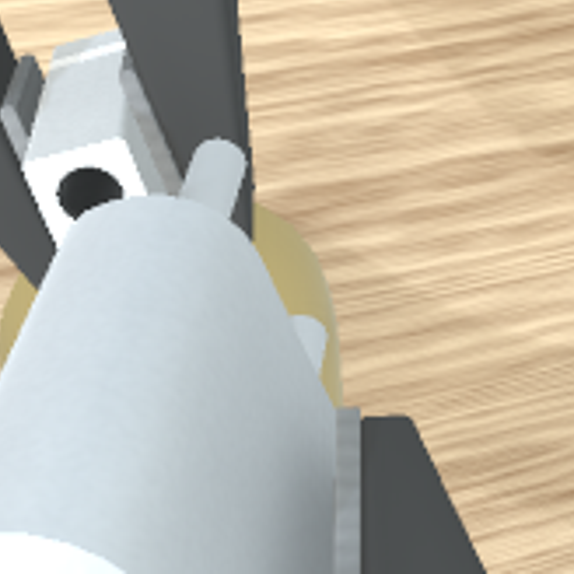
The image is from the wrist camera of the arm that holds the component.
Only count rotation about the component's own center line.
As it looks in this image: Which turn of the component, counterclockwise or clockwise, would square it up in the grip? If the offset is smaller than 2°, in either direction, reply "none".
clockwise
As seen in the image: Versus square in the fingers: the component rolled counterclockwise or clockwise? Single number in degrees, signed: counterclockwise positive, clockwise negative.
19.8
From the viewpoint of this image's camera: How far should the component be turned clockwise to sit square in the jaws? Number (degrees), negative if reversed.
19.8
